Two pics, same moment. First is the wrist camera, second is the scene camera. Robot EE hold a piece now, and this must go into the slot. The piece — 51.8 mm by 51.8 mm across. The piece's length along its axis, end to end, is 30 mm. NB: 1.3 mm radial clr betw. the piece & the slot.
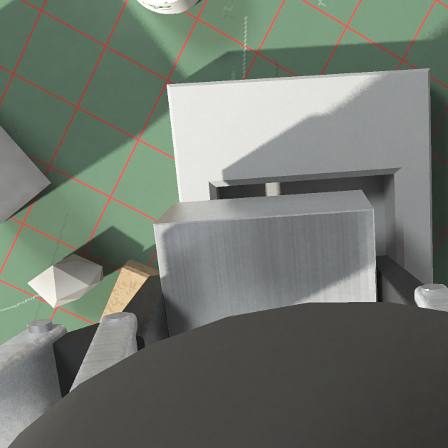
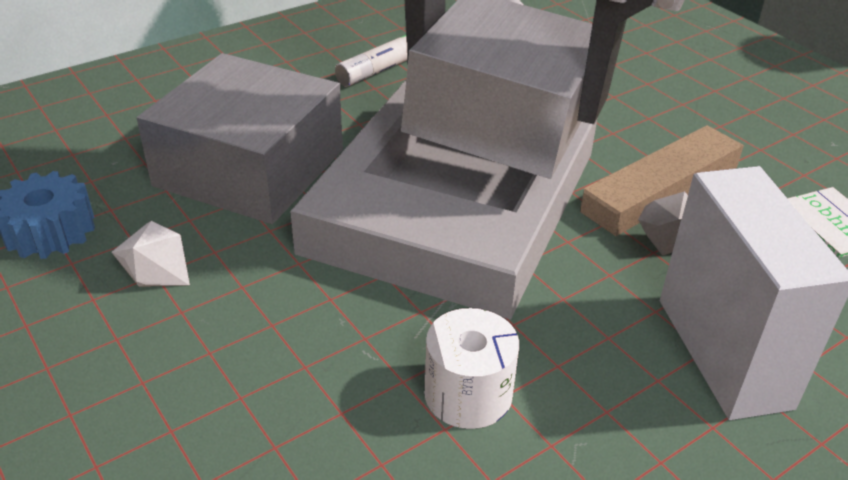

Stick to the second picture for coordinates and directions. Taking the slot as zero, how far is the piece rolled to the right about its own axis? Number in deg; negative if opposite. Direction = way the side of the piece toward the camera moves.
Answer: 0
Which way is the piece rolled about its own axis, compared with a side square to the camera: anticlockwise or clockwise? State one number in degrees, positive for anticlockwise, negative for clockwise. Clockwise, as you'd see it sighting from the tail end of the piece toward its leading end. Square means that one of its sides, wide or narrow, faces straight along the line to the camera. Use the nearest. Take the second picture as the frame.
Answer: -13
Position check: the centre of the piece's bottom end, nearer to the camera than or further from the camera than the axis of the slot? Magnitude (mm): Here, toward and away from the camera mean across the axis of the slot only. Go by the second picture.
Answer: 3.3 mm nearer
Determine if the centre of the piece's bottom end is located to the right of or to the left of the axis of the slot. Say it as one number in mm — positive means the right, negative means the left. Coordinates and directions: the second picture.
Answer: 11.6
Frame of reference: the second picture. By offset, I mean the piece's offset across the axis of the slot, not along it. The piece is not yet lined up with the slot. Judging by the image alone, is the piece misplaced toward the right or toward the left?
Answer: Toward the right
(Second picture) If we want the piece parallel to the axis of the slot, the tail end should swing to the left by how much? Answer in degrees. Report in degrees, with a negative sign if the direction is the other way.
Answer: 5
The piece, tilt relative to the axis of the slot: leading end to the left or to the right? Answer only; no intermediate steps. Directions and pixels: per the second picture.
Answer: left
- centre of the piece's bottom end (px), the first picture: (275, 285)
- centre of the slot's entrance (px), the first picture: (311, 268)
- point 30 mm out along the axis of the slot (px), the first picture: (323, 295)
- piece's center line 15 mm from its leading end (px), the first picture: (274, 301)
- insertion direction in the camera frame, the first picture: [-0.09, -0.24, 0.97]
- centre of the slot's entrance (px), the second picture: (464, 146)
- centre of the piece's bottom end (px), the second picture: (499, 118)
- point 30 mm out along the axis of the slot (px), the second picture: (468, 71)
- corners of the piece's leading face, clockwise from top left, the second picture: (456, 65), (590, 105), (550, 180), (400, 132)
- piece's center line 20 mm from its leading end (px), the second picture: (509, 66)
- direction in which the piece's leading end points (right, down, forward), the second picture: [-0.11, 0.75, 0.65]
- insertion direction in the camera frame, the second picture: [-0.02, 0.76, 0.65]
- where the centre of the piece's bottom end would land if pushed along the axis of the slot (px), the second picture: (496, 153)
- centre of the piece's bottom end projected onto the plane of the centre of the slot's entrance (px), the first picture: (273, 273)
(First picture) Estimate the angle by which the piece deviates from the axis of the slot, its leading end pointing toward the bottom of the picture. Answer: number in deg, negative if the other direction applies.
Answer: -2
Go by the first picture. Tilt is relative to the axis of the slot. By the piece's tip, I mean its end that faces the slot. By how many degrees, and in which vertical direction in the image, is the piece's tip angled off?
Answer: 2° up
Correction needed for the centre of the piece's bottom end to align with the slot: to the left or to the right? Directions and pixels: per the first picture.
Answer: right
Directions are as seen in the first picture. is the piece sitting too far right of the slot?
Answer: no
